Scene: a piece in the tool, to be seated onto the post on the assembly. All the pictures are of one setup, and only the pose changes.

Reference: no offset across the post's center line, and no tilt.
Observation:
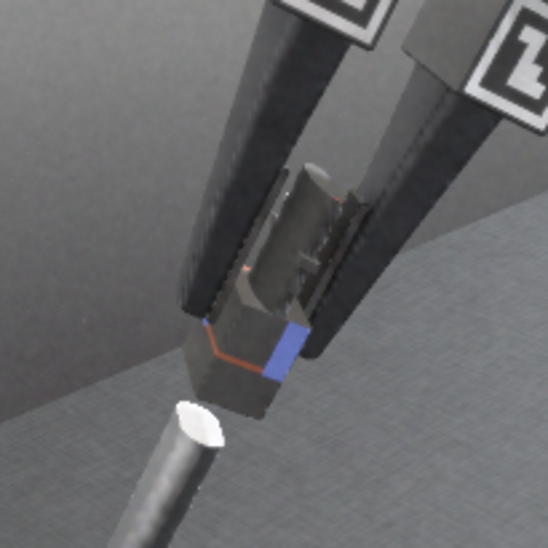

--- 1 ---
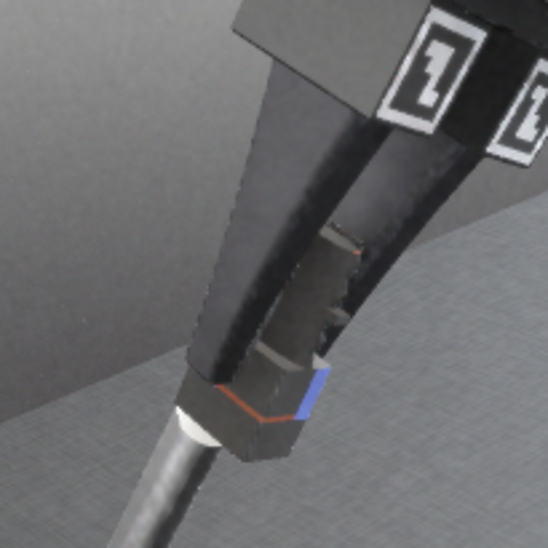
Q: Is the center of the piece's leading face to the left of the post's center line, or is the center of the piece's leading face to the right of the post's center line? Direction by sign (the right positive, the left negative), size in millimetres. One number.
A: 5.7

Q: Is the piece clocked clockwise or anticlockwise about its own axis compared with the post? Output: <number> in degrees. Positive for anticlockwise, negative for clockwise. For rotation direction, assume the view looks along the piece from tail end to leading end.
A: 35

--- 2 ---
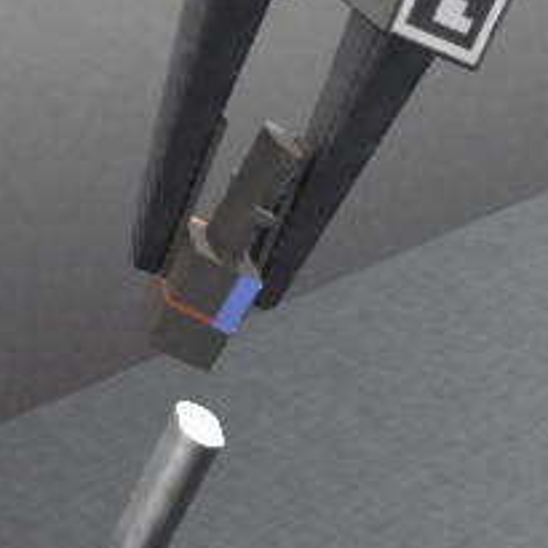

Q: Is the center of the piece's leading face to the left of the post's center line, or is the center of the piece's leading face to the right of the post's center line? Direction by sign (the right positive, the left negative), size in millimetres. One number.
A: -12.4

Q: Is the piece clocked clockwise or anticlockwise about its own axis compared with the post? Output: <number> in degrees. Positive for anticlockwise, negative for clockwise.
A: 0

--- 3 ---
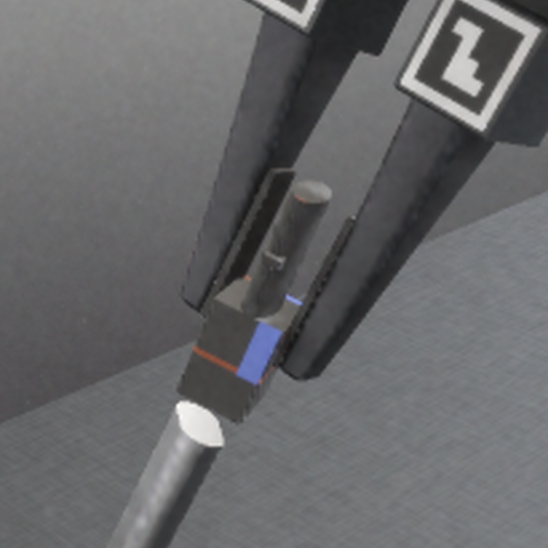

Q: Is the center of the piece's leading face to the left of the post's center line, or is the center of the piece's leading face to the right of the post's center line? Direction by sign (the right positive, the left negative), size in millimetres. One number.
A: 1.0

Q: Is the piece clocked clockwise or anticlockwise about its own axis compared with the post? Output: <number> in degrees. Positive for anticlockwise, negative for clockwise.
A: -26

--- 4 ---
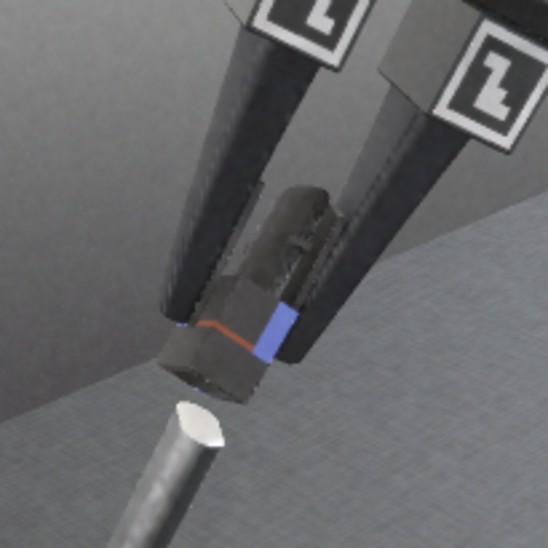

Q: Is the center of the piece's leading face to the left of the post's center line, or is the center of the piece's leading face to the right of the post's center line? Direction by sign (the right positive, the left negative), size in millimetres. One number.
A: -3.6

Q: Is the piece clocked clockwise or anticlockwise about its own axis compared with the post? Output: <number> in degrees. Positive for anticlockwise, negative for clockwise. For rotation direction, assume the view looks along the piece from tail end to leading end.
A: 0

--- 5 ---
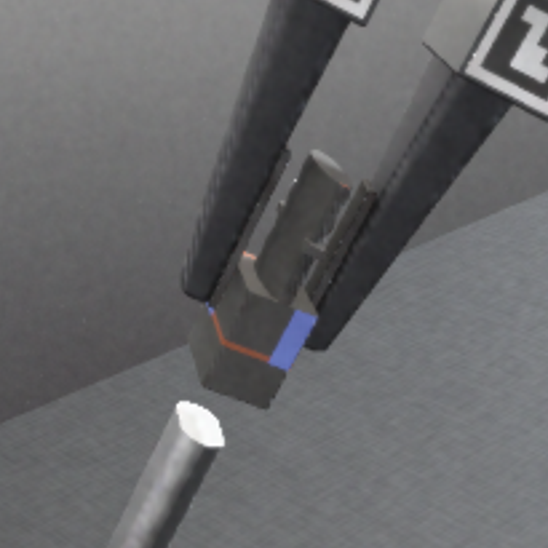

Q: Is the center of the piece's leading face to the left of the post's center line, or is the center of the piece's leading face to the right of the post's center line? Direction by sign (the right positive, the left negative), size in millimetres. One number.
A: 0.1

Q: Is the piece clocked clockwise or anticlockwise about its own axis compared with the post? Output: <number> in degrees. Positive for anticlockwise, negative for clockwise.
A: 0

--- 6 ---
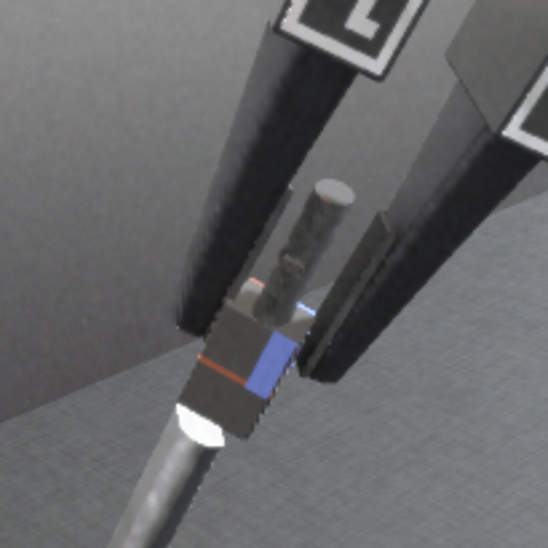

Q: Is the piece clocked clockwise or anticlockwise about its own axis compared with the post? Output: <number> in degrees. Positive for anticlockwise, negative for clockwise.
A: -24

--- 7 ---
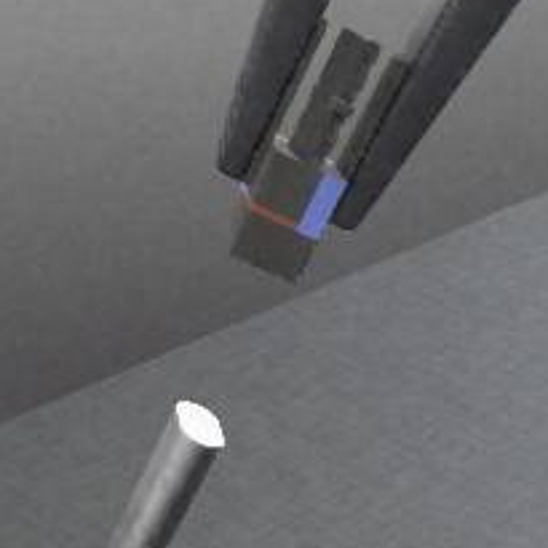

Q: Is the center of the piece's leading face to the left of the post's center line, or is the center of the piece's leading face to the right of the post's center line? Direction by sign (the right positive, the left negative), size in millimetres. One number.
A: -4.7

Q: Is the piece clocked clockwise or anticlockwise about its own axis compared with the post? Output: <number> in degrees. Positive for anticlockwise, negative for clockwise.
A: -7
